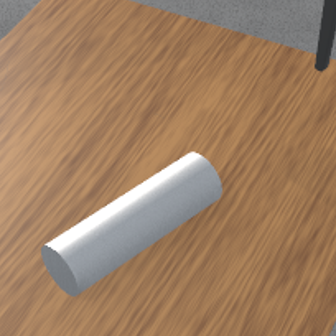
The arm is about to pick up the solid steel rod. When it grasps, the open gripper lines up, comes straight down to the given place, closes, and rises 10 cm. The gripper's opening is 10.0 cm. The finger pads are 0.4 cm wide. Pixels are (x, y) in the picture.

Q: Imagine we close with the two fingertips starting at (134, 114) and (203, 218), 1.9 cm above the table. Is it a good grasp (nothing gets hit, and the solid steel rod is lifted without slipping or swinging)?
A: No
